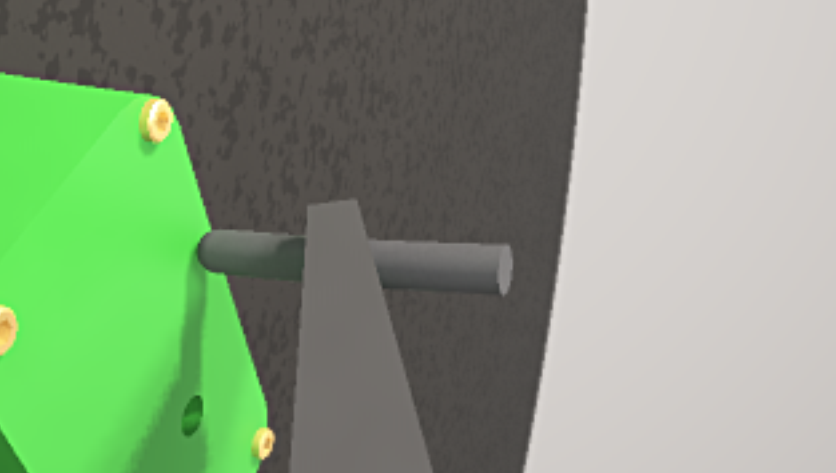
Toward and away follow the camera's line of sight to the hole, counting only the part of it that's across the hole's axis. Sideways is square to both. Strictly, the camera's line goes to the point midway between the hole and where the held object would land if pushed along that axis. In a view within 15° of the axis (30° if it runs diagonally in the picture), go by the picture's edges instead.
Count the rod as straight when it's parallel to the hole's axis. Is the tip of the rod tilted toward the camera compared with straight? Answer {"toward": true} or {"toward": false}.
{"toward": false}
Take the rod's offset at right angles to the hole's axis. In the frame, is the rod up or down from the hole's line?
It's up from the line in the frame.
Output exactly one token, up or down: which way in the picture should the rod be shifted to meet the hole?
down
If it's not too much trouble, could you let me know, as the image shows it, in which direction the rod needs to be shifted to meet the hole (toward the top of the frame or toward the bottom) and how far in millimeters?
Toward the bottom of the frame, 25 mm
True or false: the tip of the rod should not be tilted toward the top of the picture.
False
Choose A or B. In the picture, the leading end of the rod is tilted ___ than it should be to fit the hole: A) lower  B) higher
A
